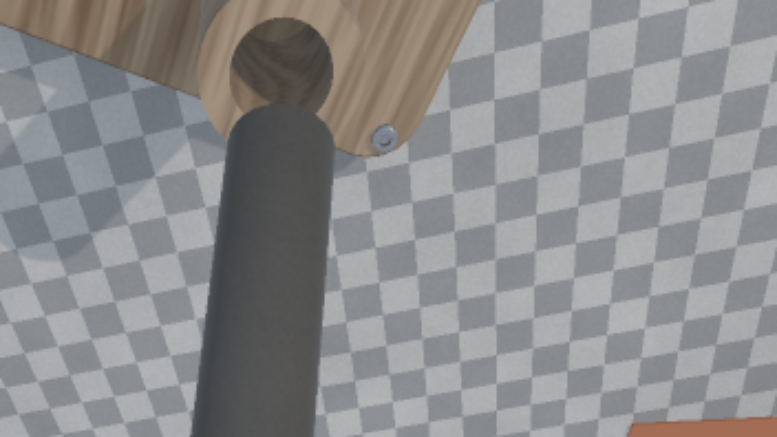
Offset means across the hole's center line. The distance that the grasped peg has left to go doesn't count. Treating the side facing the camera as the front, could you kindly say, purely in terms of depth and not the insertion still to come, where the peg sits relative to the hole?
Behind it

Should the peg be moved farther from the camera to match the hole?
No

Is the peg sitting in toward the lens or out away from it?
out

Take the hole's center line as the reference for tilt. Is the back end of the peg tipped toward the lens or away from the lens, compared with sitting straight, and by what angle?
Away from the lens, 17°

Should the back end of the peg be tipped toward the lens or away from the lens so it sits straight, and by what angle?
Toward the lens, 17°

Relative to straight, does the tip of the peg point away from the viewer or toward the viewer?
toward

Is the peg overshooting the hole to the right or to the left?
left

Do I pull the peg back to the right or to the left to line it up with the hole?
right

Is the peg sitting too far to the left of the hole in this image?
Yes

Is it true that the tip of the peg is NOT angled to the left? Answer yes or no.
yes

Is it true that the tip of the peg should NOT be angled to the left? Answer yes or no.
no
